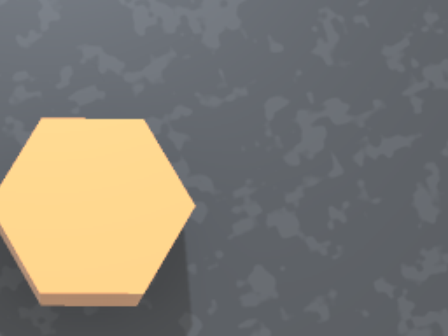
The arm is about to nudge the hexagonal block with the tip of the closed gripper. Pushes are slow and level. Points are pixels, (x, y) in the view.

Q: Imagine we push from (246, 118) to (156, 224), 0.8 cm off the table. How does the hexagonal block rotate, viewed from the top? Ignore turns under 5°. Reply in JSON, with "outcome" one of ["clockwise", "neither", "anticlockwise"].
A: {"outcome": "clockwise"}
